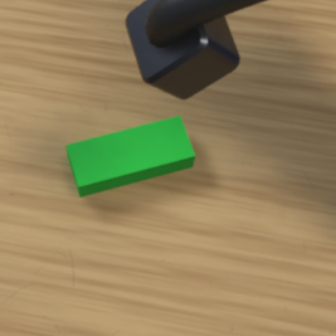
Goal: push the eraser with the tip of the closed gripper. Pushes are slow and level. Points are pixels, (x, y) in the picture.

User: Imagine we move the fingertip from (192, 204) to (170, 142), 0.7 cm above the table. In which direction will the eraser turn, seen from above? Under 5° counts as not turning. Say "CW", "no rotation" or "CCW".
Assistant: CCW
